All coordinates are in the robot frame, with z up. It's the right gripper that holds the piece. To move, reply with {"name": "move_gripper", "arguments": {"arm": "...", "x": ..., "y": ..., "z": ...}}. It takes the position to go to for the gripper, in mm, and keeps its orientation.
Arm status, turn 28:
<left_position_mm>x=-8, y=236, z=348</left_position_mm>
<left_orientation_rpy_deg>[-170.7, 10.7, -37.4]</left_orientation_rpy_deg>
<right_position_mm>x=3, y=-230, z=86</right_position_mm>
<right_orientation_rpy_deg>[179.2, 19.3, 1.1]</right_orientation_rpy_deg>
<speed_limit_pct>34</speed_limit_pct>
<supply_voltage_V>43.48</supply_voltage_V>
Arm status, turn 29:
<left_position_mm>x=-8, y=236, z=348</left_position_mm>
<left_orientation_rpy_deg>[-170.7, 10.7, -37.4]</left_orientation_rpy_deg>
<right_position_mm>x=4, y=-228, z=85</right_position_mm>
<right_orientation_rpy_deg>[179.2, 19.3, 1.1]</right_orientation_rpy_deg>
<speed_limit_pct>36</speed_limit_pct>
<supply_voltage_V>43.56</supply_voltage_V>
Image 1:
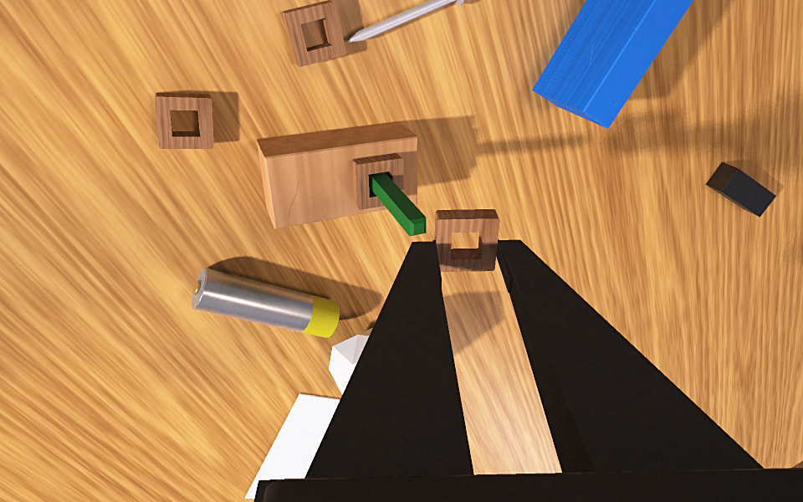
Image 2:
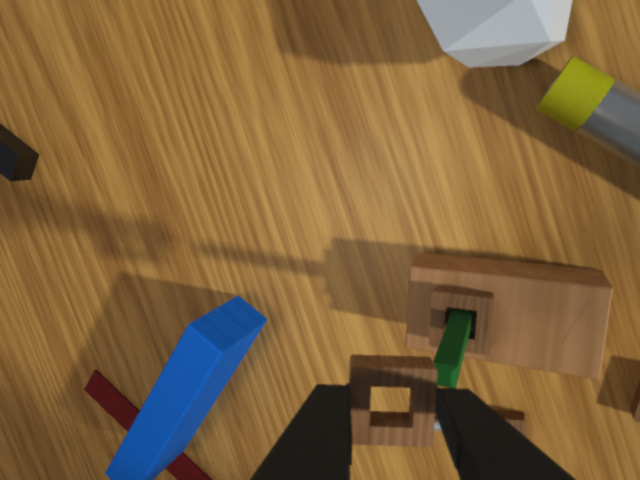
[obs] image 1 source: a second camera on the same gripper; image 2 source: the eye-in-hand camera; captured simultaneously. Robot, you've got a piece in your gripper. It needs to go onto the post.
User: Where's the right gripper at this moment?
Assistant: x=4, y=-228, z=85

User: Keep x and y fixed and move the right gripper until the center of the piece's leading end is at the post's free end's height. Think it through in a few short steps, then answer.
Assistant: Now at x=4, y=-228, z=85
Move by x=0, y=0, z=-11
x: 4 + 0 = 4
y: -228 + 0 = -228
z: 85 - 11 = 74
So: {"name": "move_gripper", "arguments": {"arm": "right", "x": 4, "y": -228, "z": 74}}

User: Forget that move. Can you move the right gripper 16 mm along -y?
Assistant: {"name": "move_gripper", "arguments": {"arm": "right", "x": 4, "y": -244, "z": 85}}
